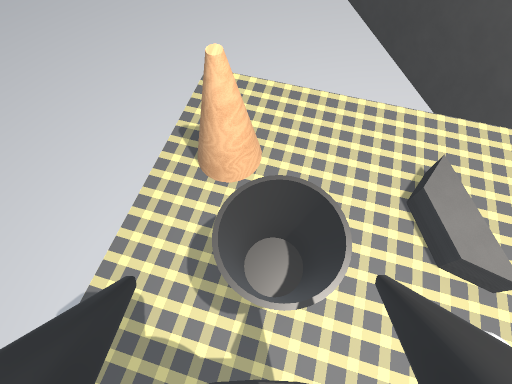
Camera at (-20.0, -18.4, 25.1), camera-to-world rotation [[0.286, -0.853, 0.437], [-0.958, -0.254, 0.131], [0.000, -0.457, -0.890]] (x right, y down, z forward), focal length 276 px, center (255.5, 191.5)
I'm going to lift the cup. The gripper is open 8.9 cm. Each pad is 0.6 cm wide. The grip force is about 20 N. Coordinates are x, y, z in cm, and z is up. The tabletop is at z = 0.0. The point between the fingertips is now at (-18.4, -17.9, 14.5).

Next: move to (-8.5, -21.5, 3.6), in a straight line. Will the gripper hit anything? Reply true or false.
true

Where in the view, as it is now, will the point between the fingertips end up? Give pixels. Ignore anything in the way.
(328, 200)

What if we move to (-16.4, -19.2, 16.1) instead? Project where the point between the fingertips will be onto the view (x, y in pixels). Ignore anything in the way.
(307, 227)

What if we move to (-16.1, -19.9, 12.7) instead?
(312, 251)

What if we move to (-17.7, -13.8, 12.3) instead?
(176, 248)

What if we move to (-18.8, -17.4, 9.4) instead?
(244, 302)
